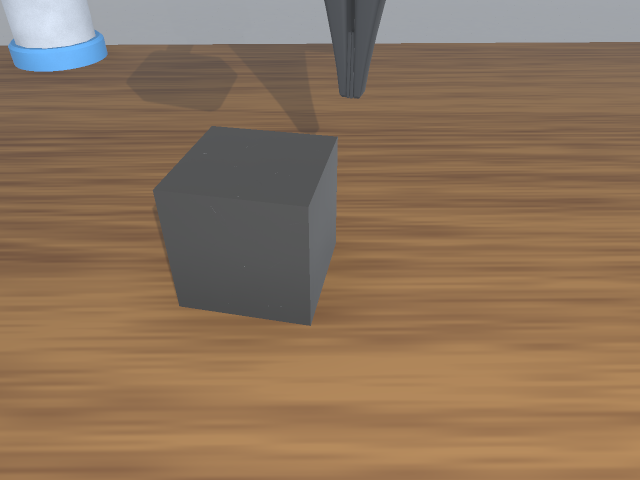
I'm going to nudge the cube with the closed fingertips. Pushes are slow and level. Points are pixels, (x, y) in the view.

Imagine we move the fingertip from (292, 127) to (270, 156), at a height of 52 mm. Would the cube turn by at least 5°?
No
